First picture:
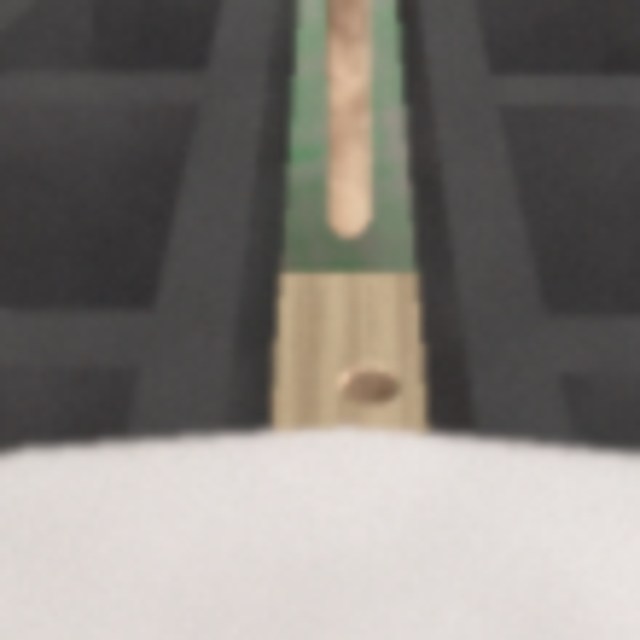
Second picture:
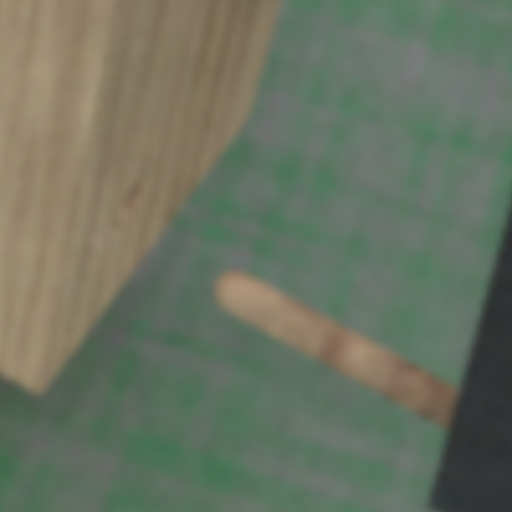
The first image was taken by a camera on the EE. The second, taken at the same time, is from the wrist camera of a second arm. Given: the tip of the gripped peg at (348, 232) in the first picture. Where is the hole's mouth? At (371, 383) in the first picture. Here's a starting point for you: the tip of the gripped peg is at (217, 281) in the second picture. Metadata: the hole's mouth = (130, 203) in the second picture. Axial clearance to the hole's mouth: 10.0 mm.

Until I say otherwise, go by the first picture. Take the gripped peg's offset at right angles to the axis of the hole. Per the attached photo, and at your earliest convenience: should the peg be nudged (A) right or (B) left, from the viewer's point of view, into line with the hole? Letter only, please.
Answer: A
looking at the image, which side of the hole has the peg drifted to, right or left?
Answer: left
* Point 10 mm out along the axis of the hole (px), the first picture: (370, 278)
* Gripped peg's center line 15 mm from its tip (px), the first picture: (348, 82)
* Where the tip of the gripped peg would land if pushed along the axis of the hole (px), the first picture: (348, 333)
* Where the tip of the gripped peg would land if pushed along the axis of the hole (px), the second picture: (130, 234)
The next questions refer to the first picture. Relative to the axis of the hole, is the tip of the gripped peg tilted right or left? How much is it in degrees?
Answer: 0°
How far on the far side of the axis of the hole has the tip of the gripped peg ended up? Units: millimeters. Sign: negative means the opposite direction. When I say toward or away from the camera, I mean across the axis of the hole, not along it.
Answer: 7.4
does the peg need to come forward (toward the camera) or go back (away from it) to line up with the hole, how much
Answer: forward, 7.4 mm
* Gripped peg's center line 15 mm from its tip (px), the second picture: (349, 353)
